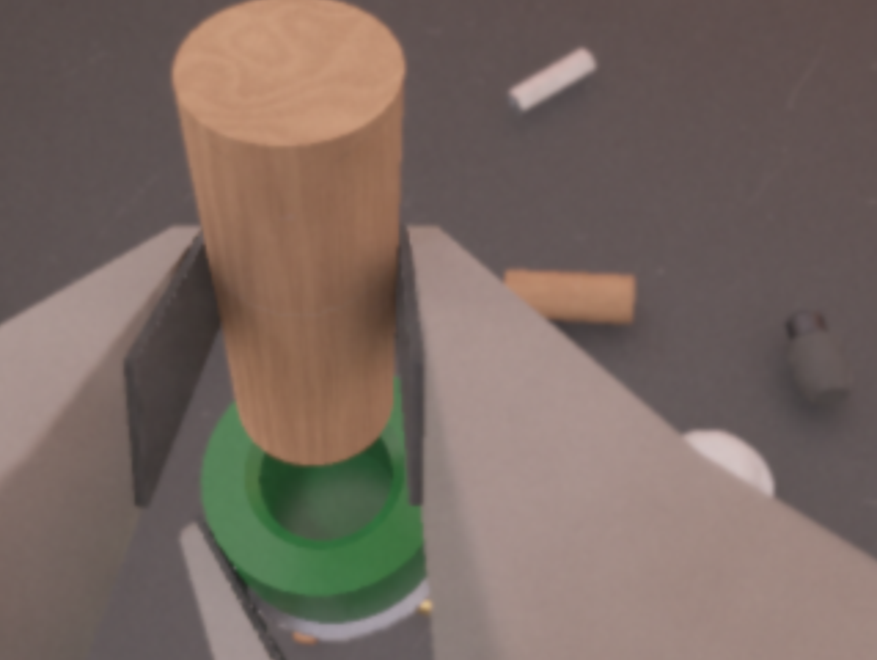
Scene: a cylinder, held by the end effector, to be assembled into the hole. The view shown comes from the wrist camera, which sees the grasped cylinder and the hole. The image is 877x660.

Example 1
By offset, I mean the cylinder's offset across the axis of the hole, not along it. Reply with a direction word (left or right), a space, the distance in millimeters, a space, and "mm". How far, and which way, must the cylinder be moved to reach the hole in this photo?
left 2.0 mm
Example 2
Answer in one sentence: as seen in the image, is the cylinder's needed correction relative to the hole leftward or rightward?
Its needed correction is leftward.
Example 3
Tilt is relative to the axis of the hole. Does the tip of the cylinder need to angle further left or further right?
Further right
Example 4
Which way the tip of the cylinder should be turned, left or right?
It should be turned to the right.
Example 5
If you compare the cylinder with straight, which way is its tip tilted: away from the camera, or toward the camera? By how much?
Toward the camera, 5 degrees
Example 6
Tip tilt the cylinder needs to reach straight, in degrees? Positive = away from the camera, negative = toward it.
+5°
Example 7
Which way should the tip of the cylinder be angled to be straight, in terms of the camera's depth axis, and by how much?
Away from the camera, 5°
